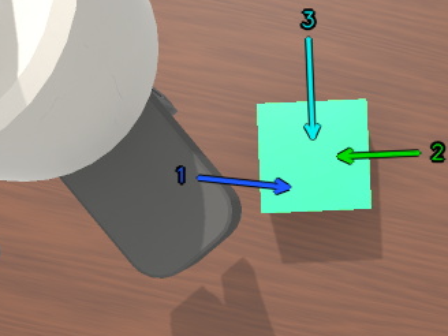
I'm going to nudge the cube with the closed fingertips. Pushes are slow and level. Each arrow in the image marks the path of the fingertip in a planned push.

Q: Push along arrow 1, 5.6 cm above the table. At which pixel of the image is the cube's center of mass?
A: [314, 158]

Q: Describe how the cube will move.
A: It slides, and turns counterclockwise by about 20° (seen from above).
